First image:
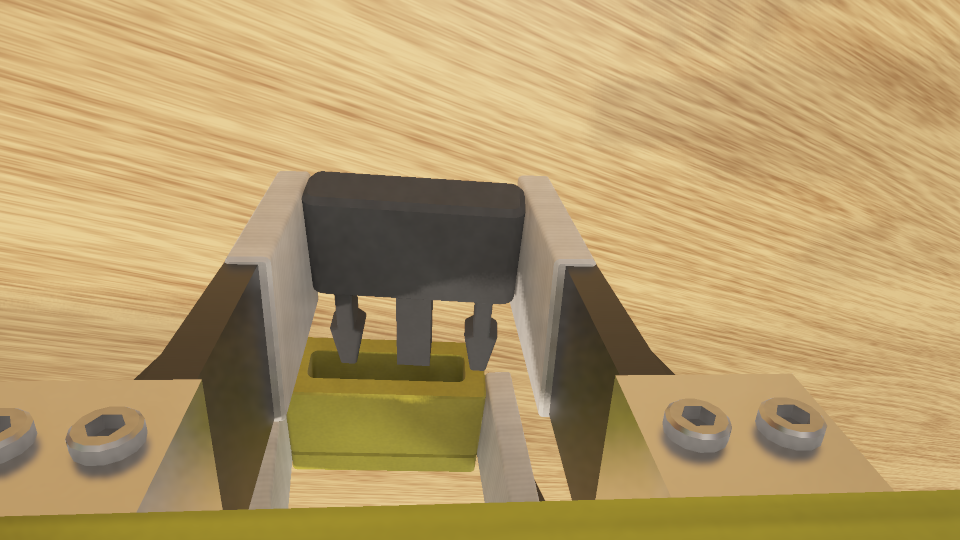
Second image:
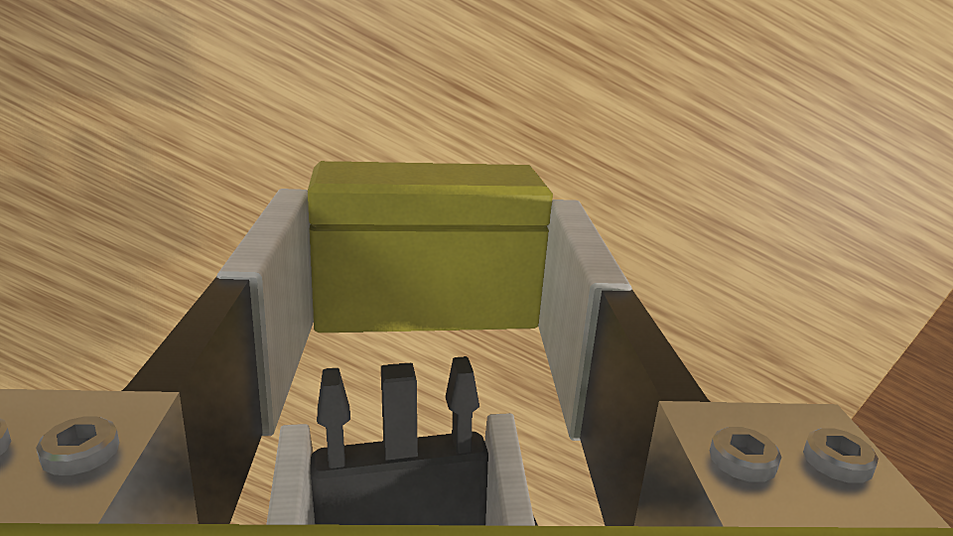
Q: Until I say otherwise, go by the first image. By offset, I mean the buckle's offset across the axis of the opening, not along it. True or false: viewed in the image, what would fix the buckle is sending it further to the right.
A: False

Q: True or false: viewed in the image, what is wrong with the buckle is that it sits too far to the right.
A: True

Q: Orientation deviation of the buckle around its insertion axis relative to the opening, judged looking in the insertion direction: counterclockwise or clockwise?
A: clockwise

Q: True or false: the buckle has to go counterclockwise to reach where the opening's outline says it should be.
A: True.

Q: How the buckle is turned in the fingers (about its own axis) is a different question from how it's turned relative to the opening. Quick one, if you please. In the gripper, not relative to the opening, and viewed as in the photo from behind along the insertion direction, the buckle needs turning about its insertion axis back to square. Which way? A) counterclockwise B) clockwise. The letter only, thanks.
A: A

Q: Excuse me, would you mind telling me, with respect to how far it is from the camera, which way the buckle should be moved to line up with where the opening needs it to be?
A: Farther from the camera

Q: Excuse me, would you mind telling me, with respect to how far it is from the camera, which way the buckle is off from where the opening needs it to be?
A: Too near the camera

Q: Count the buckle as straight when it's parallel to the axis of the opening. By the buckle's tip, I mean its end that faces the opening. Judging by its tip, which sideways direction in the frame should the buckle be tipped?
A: Left

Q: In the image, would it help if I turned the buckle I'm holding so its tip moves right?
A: No

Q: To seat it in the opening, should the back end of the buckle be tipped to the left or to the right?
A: right
